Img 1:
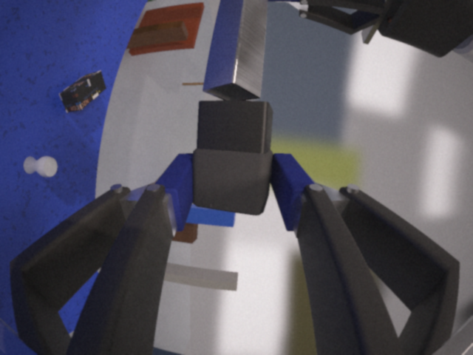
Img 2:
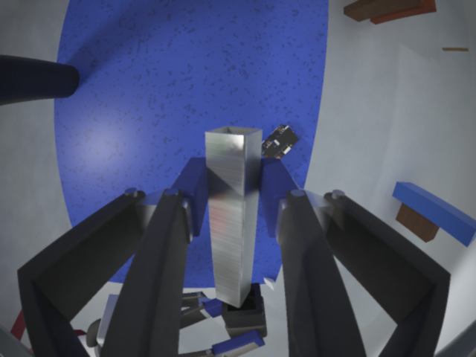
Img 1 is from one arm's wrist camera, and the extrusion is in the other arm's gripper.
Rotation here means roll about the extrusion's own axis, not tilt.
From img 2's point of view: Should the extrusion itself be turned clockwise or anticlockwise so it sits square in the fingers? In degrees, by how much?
27 degrees anticlockwise

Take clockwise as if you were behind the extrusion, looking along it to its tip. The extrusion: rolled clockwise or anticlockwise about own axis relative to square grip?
clockwise

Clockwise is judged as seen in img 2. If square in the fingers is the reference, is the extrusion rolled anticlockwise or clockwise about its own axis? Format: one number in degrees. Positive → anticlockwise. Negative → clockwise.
-27

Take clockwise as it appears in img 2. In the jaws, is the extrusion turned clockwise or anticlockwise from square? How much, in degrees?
27 degrees clockwise
